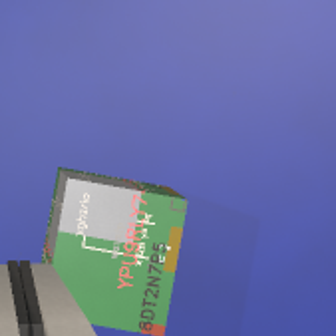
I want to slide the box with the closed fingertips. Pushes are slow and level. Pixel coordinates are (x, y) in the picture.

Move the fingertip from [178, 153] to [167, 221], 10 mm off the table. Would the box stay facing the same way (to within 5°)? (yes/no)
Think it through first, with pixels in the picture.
In the picture, it goes mostly down.
The center of mass is at [108, 248].
The push's line passes right of the center of mass.
Pushing down, right of the center of mass, turns it clockwise.
Answer: no
